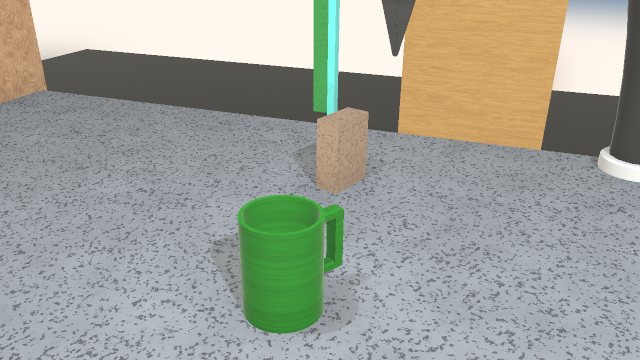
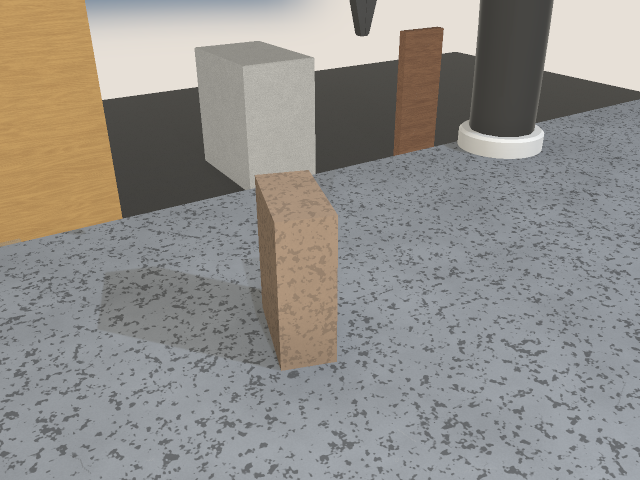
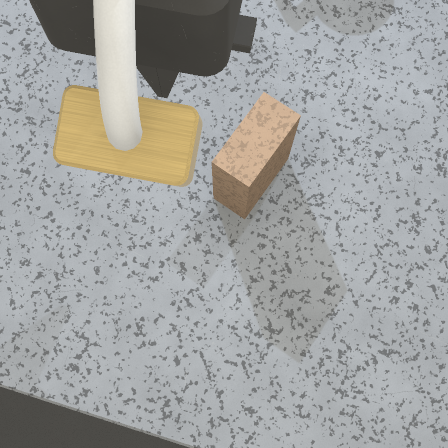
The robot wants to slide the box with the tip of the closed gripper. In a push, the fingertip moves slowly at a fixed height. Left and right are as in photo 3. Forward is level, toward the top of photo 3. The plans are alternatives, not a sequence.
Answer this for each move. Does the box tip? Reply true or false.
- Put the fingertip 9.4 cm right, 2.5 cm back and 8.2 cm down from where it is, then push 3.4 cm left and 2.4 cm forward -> true
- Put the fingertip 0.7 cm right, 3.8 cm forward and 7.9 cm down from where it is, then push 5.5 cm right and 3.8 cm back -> true
